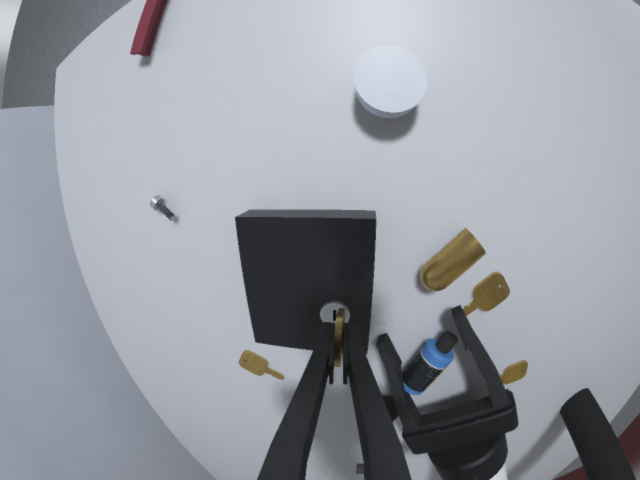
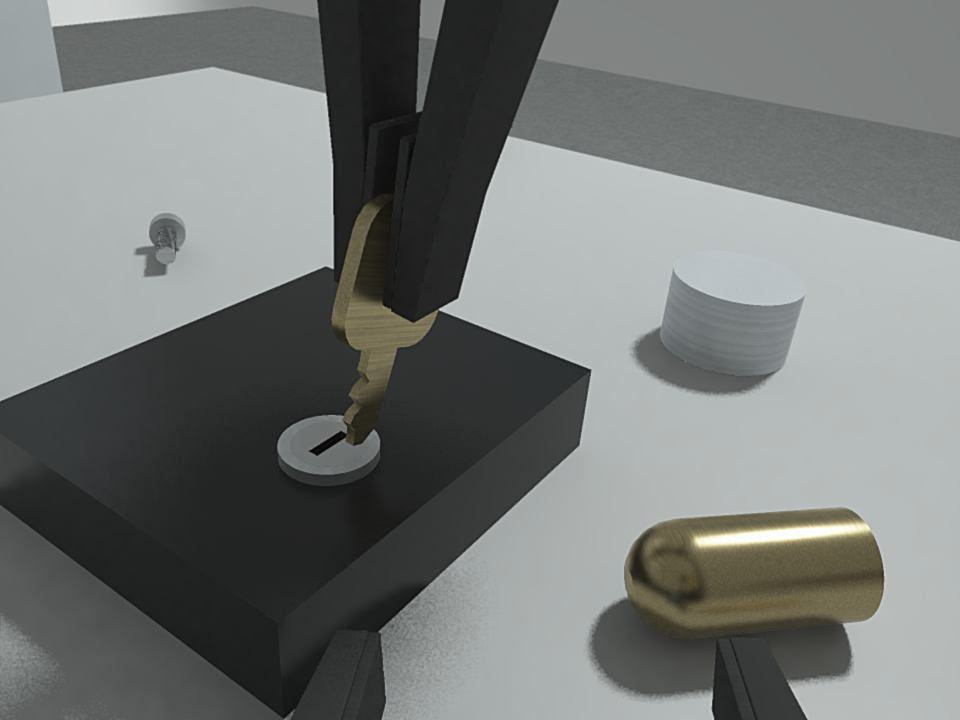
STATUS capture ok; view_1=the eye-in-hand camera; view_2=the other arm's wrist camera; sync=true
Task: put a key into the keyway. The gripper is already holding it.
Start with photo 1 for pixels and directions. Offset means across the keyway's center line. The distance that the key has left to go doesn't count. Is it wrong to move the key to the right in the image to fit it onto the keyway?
Yes
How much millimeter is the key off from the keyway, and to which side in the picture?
5.8 mm to the right
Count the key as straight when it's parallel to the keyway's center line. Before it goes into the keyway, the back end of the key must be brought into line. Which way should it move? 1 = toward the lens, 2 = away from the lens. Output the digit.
2
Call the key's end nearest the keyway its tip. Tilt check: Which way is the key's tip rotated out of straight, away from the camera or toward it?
The tip is rotated 19° away from the camera.
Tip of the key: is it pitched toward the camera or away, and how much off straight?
Away, 19°
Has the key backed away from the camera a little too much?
No
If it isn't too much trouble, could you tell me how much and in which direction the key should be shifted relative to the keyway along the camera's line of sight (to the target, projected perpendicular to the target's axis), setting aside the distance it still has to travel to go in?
1.0 mm away from the camera
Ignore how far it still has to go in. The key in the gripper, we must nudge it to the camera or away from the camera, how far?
Away from the camera, 1.0 mm.
